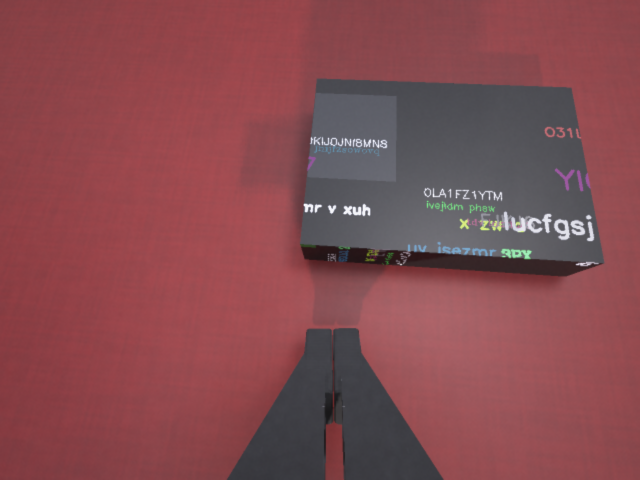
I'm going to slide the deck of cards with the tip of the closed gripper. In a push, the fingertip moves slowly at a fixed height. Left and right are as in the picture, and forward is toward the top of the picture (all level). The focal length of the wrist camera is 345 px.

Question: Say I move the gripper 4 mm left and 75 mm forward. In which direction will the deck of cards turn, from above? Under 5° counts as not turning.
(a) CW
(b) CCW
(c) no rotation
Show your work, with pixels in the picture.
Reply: The push goes from [332, 342] to [320, 142].
In the picture, it goes mostly up.
The center of mass is at [436, 174].
The push's line passes left of the center of mass.
Pushing up, left of the center of mass, turns it clockwise.
Answer: a

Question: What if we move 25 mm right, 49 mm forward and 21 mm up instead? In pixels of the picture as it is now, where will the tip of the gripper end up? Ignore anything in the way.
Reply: [412, 174]

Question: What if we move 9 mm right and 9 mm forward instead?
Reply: [358, 315]
